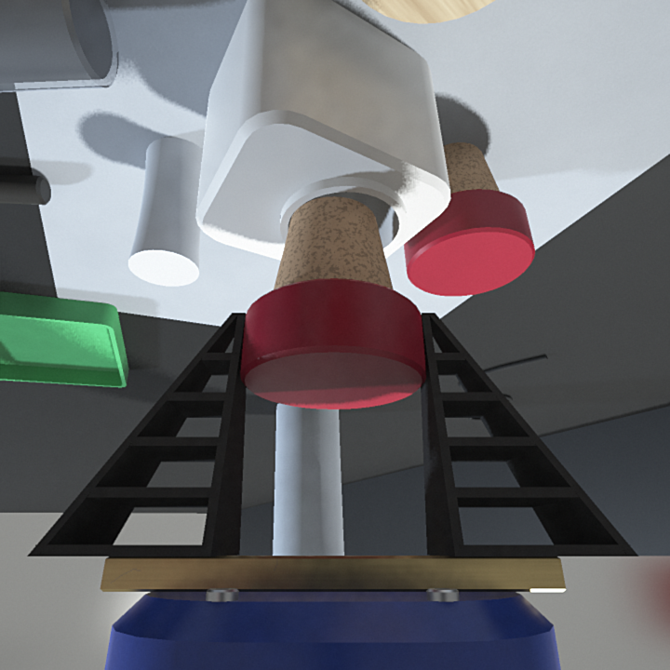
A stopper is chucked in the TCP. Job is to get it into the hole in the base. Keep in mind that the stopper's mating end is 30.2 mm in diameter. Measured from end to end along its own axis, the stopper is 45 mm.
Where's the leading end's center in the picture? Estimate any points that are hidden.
[333, 225]
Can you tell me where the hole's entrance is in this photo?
[343, 229]
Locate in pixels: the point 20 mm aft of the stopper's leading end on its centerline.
[333, 290]
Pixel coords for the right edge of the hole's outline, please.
[399, 227]
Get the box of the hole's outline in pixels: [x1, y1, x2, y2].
[288, 192, 399, 260]
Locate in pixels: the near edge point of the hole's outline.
[342, 192]
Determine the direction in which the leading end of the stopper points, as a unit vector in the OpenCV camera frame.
[0.00, -0.91, 0.41]
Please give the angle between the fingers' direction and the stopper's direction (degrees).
0
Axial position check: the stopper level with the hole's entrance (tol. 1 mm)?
Yes
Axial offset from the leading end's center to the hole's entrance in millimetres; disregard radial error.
1 mm
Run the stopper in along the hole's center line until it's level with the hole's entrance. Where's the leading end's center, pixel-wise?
[333, 224]
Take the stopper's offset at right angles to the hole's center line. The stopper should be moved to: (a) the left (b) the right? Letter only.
b
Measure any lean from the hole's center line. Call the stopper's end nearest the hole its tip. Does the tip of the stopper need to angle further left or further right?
Further left
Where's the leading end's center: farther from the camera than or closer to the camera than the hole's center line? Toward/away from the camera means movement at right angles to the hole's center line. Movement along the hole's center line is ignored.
Closer
